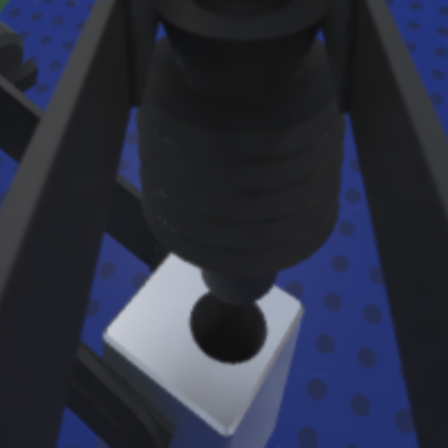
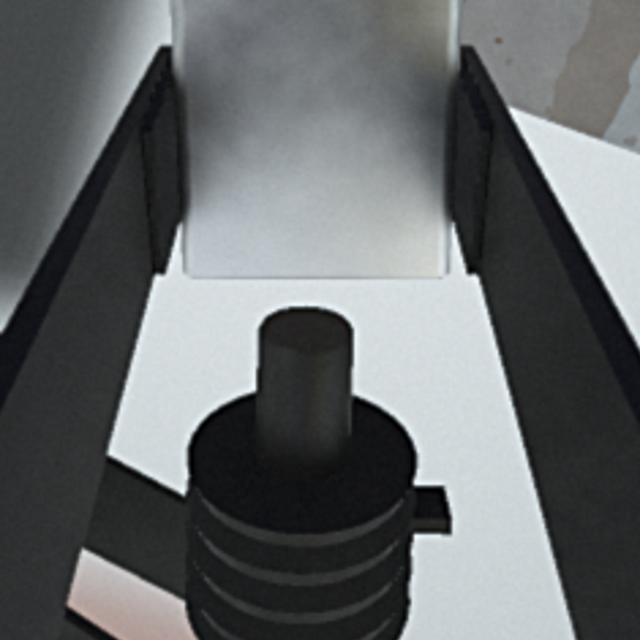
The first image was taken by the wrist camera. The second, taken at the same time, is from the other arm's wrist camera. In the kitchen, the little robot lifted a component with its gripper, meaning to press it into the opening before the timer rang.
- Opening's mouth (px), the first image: [228, 324]
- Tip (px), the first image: [238, 271]
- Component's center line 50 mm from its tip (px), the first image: [240, 83]
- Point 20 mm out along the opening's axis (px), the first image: [238, 267]
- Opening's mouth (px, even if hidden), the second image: [327, 207]
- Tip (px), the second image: [306, 327]
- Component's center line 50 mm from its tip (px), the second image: [298, 583]
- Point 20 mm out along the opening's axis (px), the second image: [326, 313]
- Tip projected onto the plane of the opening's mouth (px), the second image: [305, 203]
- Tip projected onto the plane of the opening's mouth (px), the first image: [226, 339]
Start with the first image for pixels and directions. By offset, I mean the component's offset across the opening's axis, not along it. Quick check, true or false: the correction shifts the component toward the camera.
False
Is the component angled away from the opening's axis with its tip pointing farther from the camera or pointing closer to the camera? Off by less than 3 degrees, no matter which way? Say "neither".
neither
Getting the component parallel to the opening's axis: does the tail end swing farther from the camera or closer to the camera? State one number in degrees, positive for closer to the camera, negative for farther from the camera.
1
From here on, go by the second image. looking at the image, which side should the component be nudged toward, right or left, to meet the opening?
right
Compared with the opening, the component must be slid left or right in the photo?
Right
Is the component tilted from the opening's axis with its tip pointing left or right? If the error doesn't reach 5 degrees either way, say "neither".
neither
